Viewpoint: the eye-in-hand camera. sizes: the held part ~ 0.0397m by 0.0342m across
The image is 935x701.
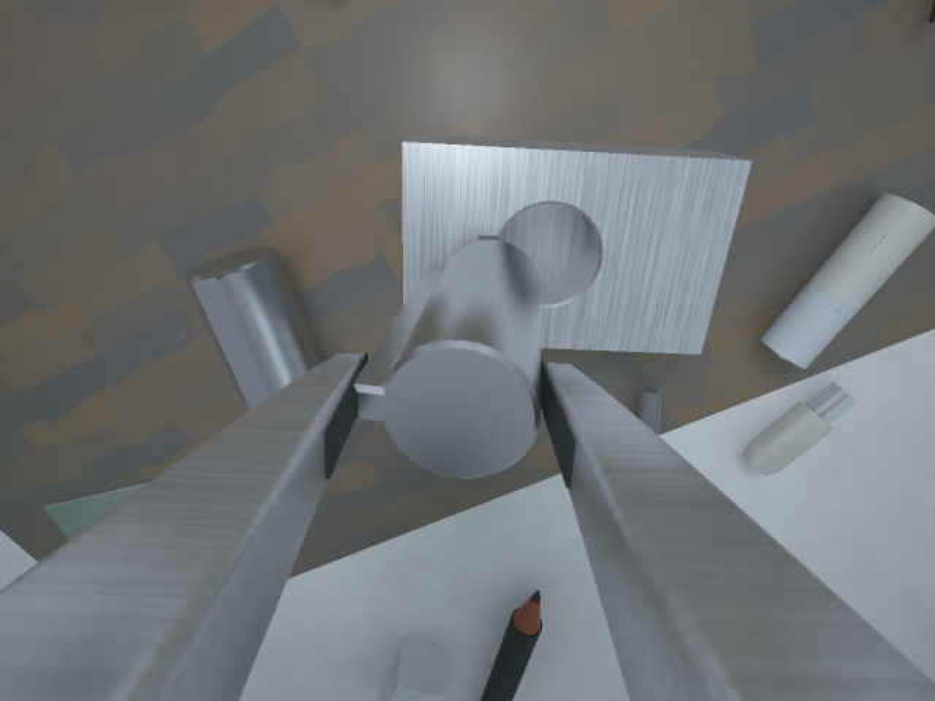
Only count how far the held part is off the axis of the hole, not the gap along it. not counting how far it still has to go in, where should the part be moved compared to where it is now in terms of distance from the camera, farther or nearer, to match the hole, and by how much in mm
nearer, 3.2 mm

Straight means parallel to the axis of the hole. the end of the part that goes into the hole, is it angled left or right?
right

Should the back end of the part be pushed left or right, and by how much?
Right, 7°

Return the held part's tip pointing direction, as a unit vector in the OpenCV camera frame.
[0.11, -0.43, 0.90]

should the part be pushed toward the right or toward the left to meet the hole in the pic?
toward the right

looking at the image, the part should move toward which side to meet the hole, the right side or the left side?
the right side

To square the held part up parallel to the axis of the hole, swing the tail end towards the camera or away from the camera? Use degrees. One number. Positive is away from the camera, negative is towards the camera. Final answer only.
2

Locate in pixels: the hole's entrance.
(547, 257)

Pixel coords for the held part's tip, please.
(491, 287)

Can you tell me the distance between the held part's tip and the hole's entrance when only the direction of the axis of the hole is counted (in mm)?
4.9

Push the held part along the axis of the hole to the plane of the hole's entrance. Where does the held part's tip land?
(490, 283)

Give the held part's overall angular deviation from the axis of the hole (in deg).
7
